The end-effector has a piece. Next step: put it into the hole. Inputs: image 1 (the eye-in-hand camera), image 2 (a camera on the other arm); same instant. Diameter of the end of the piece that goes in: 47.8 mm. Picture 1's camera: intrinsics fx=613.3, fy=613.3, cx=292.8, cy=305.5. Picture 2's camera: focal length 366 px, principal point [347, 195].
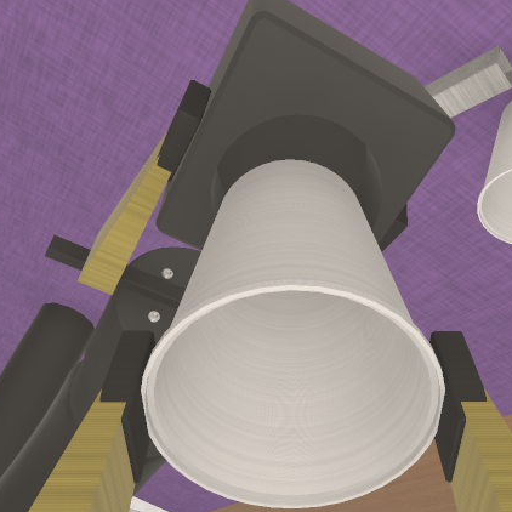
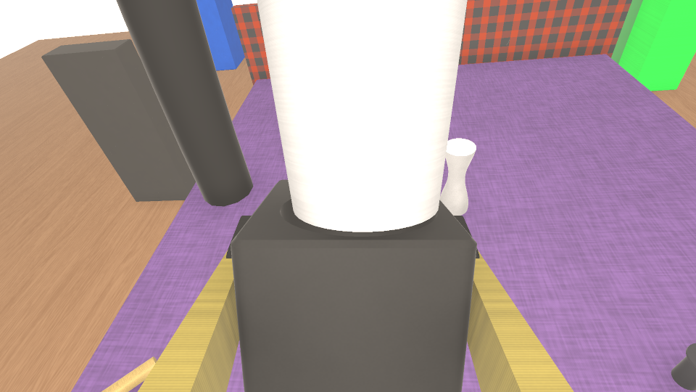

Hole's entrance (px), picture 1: [297, 200]
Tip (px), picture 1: [290, 229]
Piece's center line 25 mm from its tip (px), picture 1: [291, 269]
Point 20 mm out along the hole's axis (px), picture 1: [300, 228]
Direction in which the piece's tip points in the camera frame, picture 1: [-0.01, -0.57, 0.82]
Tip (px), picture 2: [365, 203]
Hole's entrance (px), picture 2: [358, 207]
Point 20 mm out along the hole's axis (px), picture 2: [358, 151]
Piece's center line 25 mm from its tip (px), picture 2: [363, 128]
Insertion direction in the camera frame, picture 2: [0.00, 0.96, 0.27]
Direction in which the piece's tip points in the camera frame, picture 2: [0.03, 0.95, 0.30]
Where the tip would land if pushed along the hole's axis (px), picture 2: [365, 214]
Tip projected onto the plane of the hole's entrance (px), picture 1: [289, 224]

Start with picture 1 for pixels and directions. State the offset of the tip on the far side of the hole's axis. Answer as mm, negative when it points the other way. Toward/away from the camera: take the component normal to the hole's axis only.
8

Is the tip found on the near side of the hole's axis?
No

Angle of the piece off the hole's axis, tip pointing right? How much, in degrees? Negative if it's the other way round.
2

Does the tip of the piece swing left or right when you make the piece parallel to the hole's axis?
Left

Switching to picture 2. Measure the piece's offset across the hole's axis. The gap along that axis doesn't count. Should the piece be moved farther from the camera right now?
Yes

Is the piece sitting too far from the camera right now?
No
